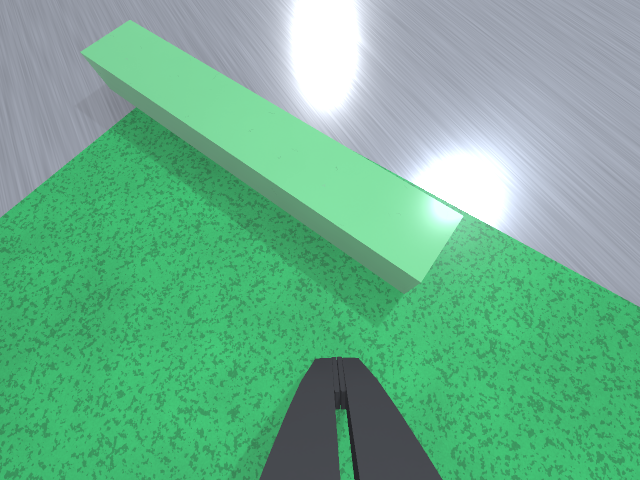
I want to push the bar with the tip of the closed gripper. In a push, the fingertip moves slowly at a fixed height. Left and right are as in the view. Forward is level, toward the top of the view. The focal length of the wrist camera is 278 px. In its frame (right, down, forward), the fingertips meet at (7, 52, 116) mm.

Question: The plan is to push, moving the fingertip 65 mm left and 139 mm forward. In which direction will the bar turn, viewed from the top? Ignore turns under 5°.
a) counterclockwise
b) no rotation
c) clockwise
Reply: b

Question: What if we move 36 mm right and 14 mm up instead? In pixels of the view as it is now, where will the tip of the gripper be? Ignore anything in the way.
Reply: (436, 366)

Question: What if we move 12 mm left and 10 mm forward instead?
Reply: (308, 337)

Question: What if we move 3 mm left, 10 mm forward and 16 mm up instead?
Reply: (330, 337)
